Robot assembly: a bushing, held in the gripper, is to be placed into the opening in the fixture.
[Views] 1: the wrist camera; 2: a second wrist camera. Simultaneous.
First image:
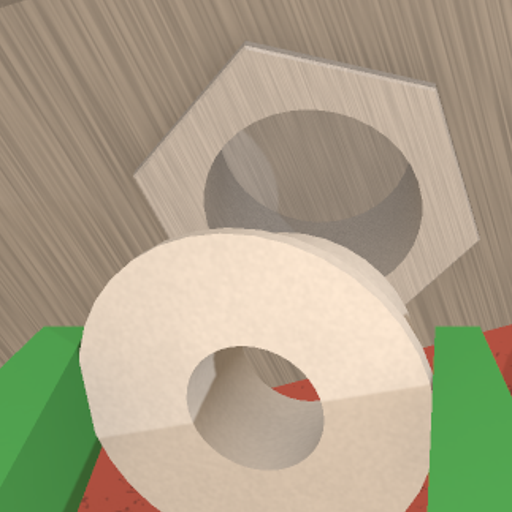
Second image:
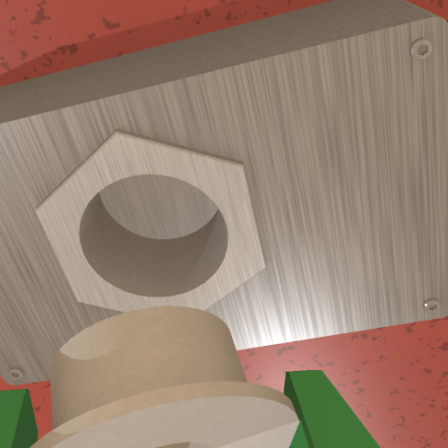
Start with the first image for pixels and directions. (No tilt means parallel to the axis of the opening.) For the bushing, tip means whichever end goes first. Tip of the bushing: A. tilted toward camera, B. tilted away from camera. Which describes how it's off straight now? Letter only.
B
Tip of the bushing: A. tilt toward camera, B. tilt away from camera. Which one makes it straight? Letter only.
A
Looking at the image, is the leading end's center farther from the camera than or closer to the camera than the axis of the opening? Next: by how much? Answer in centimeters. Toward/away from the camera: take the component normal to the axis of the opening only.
0.0 cm
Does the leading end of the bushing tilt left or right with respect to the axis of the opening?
right
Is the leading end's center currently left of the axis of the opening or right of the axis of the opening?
left
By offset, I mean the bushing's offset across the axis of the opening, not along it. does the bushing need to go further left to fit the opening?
no
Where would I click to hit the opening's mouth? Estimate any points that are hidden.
x=315, y=211
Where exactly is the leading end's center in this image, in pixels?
x=301, y=346
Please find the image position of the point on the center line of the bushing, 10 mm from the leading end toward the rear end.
x=276, y=380
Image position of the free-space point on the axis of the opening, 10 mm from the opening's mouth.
x=314, y=244
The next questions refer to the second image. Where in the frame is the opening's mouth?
x=153, y=240
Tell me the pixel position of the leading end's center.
x=143, y=360
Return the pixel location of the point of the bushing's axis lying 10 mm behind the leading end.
x=154, y=416
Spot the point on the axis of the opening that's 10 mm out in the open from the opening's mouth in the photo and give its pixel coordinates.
x=149, y=266
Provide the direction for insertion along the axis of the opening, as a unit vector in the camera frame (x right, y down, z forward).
[0.04, -0.48, 0.88]
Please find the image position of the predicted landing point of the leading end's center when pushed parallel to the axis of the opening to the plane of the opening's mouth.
x=158, y=241
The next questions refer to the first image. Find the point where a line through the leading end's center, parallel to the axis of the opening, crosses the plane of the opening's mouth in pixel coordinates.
x=307, y=209
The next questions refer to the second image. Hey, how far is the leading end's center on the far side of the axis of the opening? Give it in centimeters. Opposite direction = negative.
0.0
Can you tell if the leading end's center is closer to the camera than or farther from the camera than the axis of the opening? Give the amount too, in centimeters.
0.0 cm
